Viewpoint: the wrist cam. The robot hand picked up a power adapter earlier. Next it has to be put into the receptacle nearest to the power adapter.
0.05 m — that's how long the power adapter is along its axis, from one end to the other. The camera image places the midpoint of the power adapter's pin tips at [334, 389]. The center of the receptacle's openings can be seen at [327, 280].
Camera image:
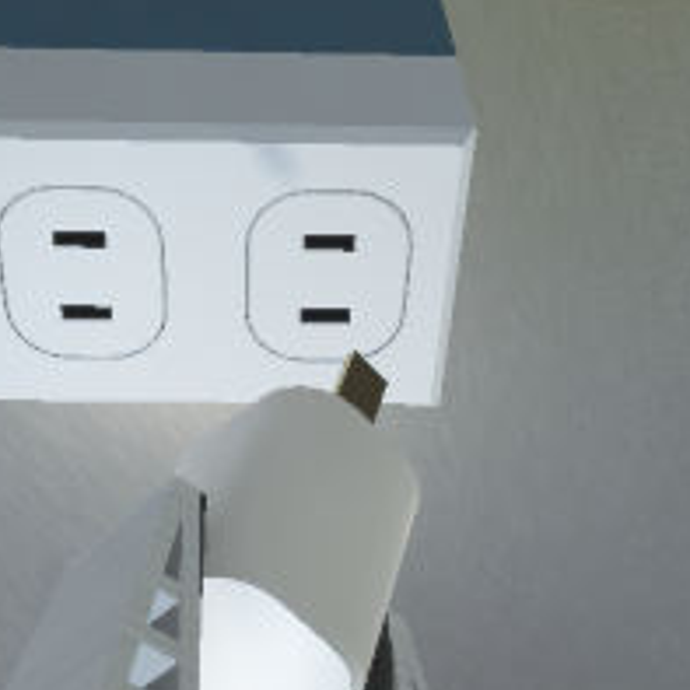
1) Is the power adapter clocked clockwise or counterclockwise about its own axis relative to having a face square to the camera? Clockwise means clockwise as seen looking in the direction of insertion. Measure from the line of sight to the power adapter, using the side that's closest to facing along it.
clockwise
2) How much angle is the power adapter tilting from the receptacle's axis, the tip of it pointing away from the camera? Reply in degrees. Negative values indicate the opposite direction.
2.5
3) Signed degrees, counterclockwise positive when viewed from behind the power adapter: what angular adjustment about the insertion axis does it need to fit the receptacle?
+41.9
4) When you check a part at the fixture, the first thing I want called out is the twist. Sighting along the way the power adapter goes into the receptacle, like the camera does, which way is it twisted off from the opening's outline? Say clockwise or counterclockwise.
clockwise
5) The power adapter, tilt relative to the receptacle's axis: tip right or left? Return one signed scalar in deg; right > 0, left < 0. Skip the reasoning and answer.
16.3
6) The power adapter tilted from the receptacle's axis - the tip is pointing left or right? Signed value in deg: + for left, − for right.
-16.3
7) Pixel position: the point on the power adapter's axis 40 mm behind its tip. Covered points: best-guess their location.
[247, 603]
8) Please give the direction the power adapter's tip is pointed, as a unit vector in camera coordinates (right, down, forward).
[0.26, -0.62, 0.74]
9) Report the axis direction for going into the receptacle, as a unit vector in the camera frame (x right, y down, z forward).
[-0.02, -0.66, 0.75]
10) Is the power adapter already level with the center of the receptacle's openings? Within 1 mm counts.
no
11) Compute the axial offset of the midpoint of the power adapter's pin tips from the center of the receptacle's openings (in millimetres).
24.9 mm
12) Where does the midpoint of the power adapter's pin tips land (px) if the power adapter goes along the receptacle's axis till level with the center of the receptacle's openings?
[326, 285]
